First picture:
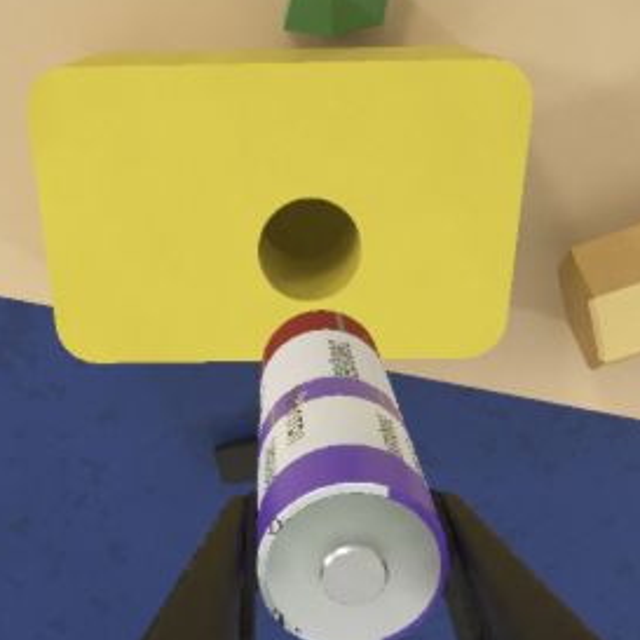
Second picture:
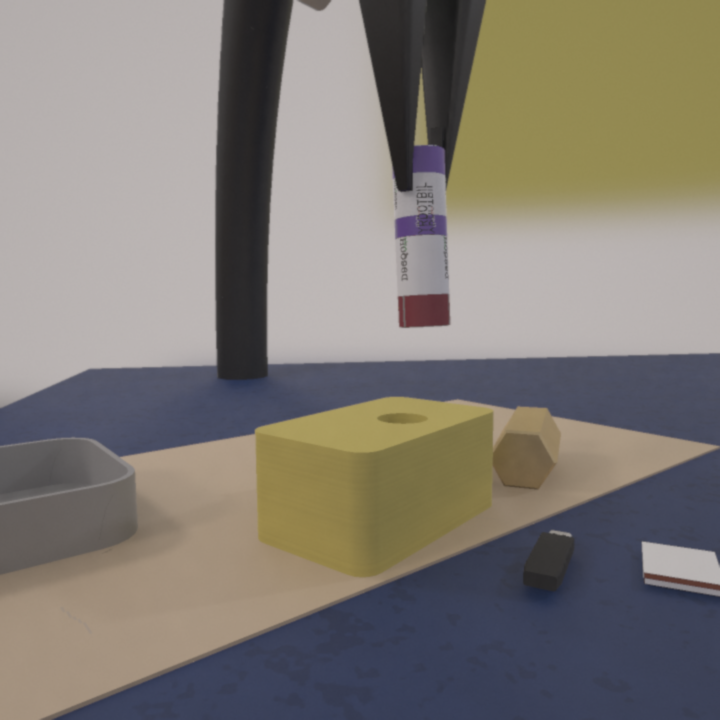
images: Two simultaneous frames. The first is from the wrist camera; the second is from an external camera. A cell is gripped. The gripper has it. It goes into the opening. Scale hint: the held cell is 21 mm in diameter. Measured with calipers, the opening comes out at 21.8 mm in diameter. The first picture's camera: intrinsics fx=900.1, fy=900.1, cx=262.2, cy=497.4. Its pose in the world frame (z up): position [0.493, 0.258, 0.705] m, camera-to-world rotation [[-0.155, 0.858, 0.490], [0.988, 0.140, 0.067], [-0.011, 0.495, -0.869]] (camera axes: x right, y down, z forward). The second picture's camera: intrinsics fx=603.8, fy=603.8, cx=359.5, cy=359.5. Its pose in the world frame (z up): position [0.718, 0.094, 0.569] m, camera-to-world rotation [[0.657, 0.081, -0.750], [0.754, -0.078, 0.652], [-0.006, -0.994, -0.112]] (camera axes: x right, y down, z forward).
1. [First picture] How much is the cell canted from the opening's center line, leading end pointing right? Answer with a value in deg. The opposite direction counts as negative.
-1
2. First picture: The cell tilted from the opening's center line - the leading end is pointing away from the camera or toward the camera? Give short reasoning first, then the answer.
Leading end at [320, 367]
50 mm back along its center line: [340, 490]
If it were straight, that would be at [337, 510]
The difference has a component of 18.7 px toward the camera
At about 6.73 px/mm, that's 18.7 / 6.73 = 2.8 mm
Its tail end leans asin(2.8 / 50) = 3° that way, so its leading end points away from the camera
Final answer: away
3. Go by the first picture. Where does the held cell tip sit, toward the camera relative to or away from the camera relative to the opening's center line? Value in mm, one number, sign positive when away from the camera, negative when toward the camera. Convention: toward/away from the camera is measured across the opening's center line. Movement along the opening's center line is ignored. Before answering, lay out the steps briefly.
The first picture: leading end at [320, 367], opening at [309, 251]
The second picture: leading end at [424, 326], opening at [402, 418]
Let g be the gap along the axis, d the offset away from the first picture's camera, and s the offset to the right in the first picture
s ≈ -0.8 mm
In the first picture it looks 20.0 mm out along the axis: 0.25 g + 0.97 d + 0.01 s = 20.0
In the second picture it looks 37.3 mm out along the axis: 0.98 g - 0.1 d + 0.18 s = 37.3
Solving: g = 39.3 mm, d = 10.5 mm
Final answer: +10.5
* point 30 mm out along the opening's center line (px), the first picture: [315, 293]
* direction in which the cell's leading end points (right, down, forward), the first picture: [0.01, -0.44, 0.90]
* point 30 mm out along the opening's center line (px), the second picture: [402, 348]
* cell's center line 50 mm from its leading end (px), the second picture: [419, 202]
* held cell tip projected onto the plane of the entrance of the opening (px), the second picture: [424, 421]
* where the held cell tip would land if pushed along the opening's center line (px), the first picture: [312, 300]
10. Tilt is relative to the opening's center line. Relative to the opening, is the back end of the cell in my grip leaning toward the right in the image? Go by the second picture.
No
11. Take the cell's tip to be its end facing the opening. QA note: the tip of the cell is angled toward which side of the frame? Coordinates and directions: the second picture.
Right
